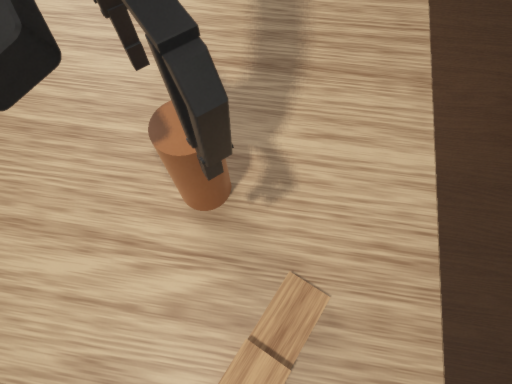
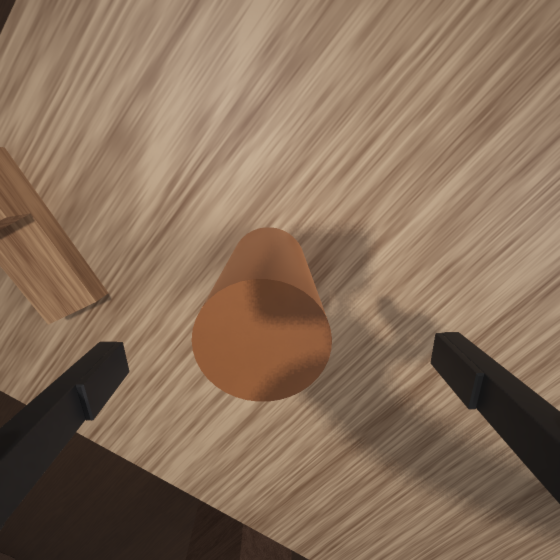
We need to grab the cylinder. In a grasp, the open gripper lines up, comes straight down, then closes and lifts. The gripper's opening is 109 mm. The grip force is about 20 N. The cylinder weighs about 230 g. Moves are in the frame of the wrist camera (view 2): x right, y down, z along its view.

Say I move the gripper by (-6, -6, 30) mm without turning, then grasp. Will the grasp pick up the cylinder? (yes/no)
yes

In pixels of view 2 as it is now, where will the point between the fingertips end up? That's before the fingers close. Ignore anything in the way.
(267, 323)

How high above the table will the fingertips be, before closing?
91 mm

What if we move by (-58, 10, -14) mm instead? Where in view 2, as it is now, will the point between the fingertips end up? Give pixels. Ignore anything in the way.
(92, 396)

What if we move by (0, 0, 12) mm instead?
(280, 344)

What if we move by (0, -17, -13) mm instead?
(280, 308)

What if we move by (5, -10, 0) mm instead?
(294, 324)
